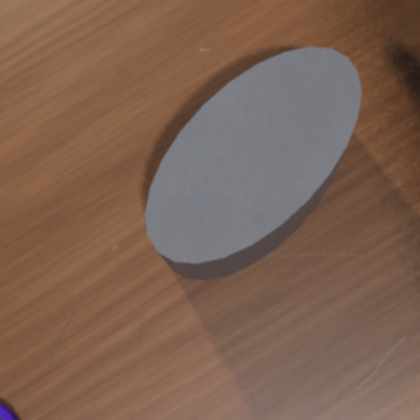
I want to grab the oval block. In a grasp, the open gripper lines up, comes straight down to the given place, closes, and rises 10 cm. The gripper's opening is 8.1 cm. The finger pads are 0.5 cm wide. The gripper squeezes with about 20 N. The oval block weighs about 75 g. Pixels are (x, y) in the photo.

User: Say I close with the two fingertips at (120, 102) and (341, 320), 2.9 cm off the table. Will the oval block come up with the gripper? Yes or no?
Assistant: Yes
